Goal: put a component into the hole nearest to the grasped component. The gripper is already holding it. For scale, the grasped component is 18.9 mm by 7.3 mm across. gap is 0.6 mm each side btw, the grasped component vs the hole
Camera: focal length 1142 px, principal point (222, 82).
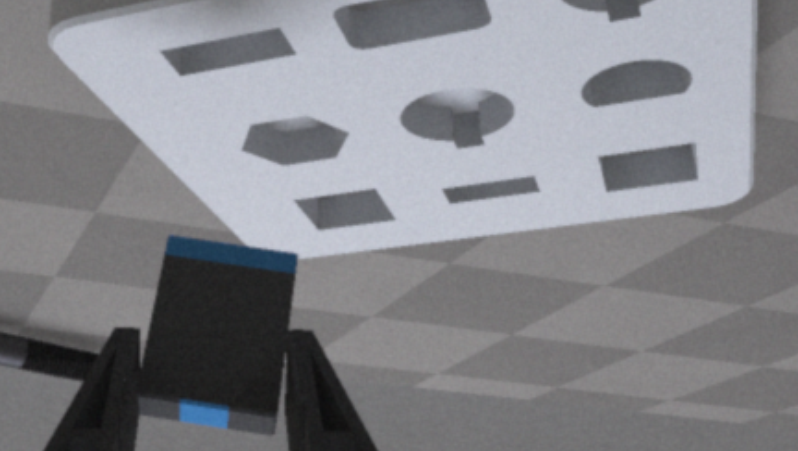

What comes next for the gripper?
Tilt the component's rear end 8° right and 8° away from the camera, pivoting on its leading end. Turn it 22° counterclockwise, as seen from its rear end. Shift the component 1.0 mm left and 3.0 mm toward the camera. Then push it straight in.
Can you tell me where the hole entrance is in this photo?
(228, 52)
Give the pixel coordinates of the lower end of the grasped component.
(232, 254)
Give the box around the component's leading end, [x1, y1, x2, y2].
[171, 234, 295, 274]
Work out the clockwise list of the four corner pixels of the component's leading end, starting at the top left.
(171, 234), (295, 253), (292, 274), (172, 256)
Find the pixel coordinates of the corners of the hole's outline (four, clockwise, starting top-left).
(159, 51), (279, 27), (297, 54), (180, 76)
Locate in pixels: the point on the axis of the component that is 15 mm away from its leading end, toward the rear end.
(216, 349)
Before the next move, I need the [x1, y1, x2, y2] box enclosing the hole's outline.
[159, 27, 297, 76]
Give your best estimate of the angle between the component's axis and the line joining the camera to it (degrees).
61
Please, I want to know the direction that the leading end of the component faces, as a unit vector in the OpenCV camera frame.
[0.15, -0.78, 0.60]
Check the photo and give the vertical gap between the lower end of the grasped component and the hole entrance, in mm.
32.6
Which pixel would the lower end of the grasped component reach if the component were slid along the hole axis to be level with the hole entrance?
(234, 62)
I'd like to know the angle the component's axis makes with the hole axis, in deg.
11
